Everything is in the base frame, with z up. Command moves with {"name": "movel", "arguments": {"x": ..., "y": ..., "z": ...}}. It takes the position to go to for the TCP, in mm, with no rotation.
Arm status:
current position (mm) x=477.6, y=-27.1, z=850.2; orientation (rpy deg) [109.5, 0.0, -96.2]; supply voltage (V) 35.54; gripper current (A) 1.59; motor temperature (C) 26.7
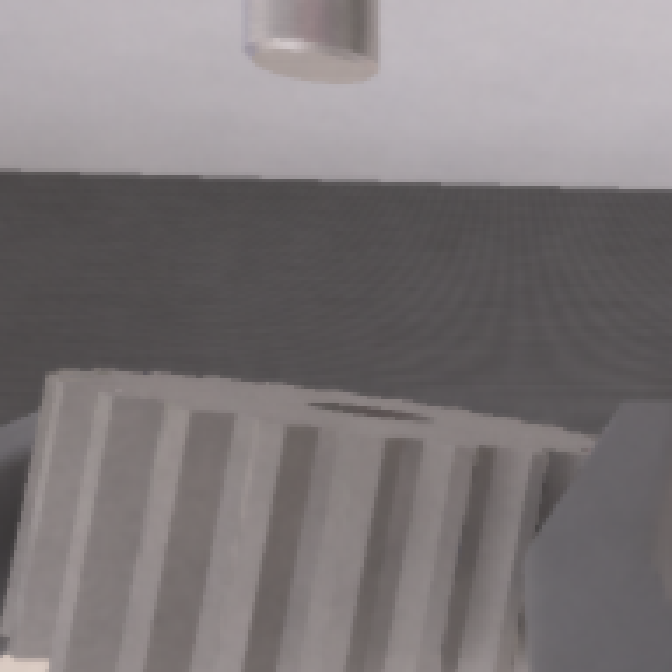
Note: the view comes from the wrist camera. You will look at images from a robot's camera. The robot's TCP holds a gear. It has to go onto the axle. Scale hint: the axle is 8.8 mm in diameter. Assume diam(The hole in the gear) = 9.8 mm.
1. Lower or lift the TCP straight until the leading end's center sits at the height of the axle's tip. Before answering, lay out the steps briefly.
Now at x=477.6, y=-27.1, z=850.2
Move by x=0.0, y=0.0, z=-25.7
x: 477.6 + 0.0 = 477.6
y: -27.1 + 0.0 = -27.1
z: 850.2 - 25.7 = 824.5
Final answer: {"name": "movel", "arguments": {"x": 477.6, "y": -27.1, "z": 824.5}}
